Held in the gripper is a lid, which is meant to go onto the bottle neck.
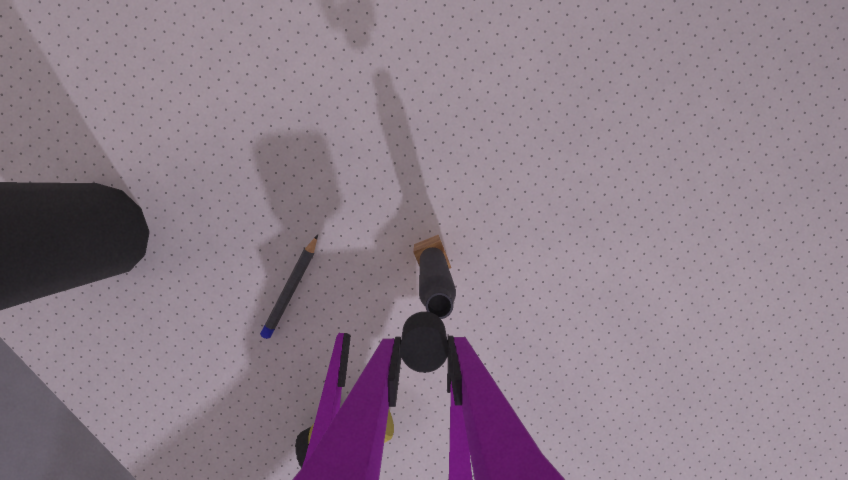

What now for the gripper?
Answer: Move the lid 7.1 mm right and 0.6 mm toward the camera. Then slide it straight on.
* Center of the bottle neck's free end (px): (439, 306)
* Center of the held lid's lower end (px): (424, 331)
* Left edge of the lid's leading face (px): (402, 333)
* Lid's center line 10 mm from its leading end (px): (424, 343)
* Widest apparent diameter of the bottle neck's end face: 28 px
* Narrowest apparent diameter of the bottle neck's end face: 27 px
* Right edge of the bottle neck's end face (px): (453, 304)
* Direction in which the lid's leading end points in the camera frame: [-0.01, -0.14, 0.99]
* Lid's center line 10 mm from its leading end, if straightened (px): (424, 343)
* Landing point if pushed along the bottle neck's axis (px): (423, 308)
